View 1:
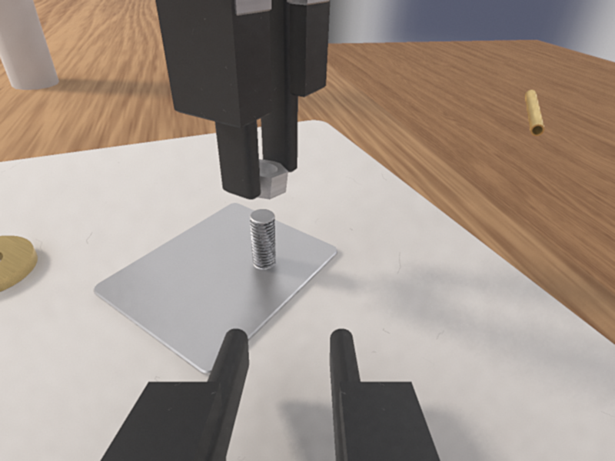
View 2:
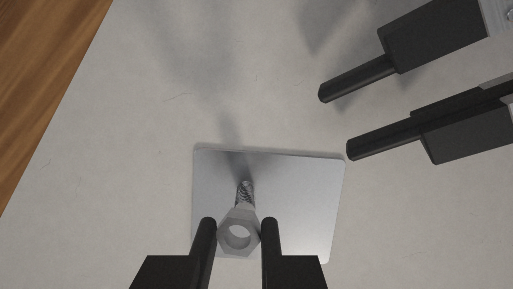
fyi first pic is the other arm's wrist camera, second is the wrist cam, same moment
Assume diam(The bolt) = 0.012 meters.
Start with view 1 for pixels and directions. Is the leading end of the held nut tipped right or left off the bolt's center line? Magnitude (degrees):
left, 6.1 degrees

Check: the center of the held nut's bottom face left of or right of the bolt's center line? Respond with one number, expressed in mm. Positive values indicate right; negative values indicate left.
+0.2

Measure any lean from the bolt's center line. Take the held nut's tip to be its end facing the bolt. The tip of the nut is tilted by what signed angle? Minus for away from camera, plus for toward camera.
+5.2°

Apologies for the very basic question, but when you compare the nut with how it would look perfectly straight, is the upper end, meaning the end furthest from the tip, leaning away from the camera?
Yes

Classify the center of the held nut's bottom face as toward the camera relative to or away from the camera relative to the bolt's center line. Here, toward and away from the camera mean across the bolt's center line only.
away

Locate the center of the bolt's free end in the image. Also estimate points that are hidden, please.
(262, 215)

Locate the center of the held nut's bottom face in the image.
(261, 188)

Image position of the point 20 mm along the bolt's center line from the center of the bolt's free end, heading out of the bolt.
(260, 177)

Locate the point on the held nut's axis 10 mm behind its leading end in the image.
(263, 168)

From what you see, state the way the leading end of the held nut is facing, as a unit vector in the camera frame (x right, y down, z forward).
[-0.13, 0.86, 0.50]

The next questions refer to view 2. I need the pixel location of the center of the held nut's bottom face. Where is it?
(241, 226)

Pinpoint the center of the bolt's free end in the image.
(244, 211)

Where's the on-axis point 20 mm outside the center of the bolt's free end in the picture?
(243, 232)

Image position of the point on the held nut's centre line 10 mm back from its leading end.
(237, 237)

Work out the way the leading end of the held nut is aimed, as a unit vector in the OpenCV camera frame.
[0.12, -0.23, 0.96]

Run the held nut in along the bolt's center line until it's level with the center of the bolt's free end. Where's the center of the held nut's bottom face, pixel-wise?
(242, 213)

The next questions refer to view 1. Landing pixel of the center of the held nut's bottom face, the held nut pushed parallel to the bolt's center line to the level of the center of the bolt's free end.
(262, 213)
